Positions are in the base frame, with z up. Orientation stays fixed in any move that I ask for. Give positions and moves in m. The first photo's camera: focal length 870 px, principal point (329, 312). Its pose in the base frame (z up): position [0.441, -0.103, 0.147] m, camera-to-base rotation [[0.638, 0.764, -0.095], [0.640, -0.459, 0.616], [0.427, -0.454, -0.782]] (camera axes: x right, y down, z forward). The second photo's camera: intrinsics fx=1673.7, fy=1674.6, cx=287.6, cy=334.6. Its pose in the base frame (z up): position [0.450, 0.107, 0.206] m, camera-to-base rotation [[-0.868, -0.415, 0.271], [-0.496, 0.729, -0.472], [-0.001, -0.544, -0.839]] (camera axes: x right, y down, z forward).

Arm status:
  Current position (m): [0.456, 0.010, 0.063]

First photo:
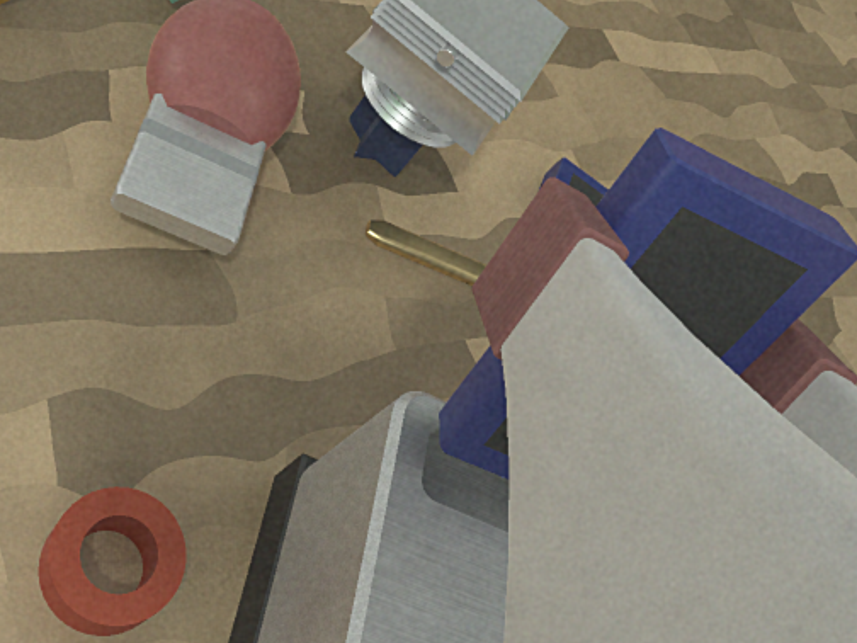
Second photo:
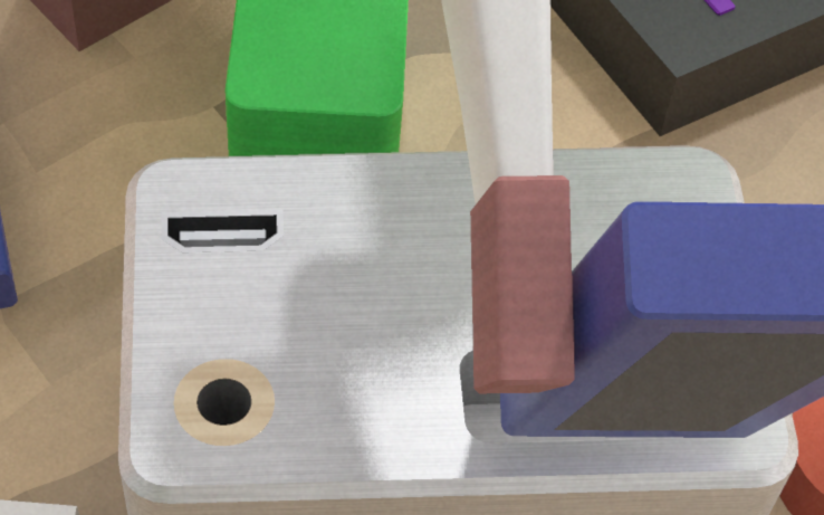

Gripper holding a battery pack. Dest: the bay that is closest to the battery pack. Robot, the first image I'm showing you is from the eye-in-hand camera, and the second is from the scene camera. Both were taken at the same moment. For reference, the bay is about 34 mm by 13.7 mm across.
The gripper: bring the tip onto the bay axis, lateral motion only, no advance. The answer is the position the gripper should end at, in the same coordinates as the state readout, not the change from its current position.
[0.460, 0.008, 0.063]

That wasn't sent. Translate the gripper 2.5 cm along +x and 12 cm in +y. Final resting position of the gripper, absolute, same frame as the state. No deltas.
[0.481, 0.130, 0.063]
